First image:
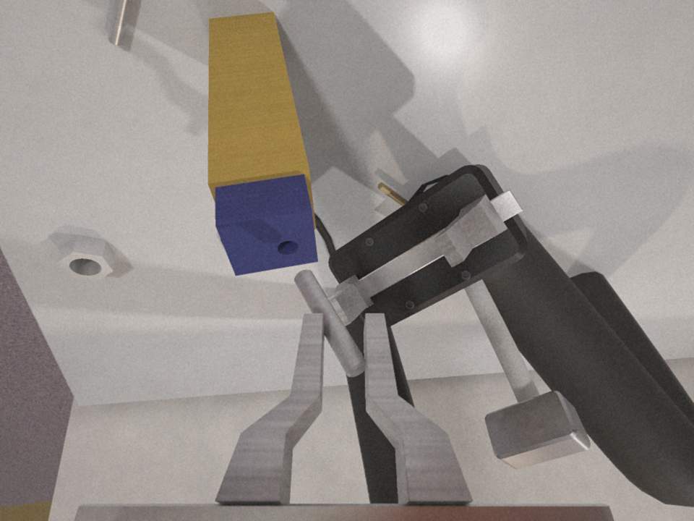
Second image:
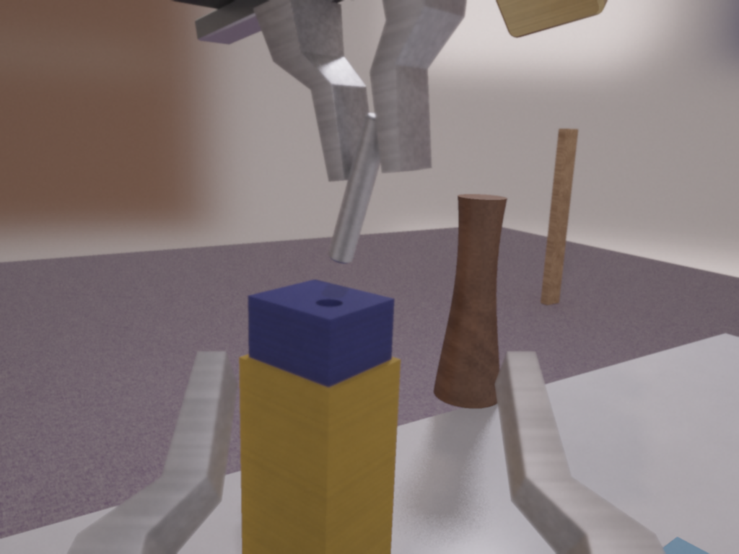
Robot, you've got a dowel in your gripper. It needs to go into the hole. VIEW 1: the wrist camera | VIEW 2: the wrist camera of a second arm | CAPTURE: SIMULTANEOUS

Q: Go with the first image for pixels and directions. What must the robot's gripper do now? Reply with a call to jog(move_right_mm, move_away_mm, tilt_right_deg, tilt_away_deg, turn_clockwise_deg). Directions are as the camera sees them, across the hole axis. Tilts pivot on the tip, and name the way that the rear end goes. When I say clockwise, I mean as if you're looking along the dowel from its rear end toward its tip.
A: jog(-3.4, 0.0, -17, 1, 0)
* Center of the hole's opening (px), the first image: (287, 247)
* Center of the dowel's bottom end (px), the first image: (302, 275)
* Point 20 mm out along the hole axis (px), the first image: (295, 296)
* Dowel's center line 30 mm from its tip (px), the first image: (346, 350)
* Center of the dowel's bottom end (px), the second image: (339, 259)
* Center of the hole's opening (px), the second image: (329, 302)
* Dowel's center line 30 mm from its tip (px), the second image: (371, 146)
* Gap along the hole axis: 12 mm
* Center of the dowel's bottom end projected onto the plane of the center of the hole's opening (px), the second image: (338, 305)
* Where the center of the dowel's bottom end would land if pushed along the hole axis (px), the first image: (297, 246)
